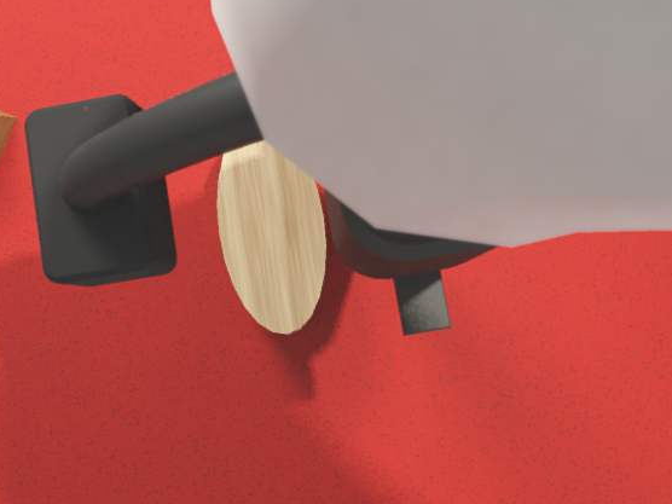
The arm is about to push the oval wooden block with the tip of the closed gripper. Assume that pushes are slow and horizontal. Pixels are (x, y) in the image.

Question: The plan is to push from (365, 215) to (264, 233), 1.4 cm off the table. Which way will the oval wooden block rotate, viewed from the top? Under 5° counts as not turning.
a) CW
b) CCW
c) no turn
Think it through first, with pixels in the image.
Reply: In the image, it goes mostly left.
The center of mass is at (273, 230).
The push's line passes through the center of mass.
Pushing left, through the center of mass, slides it with almost no turn.
Answer: c
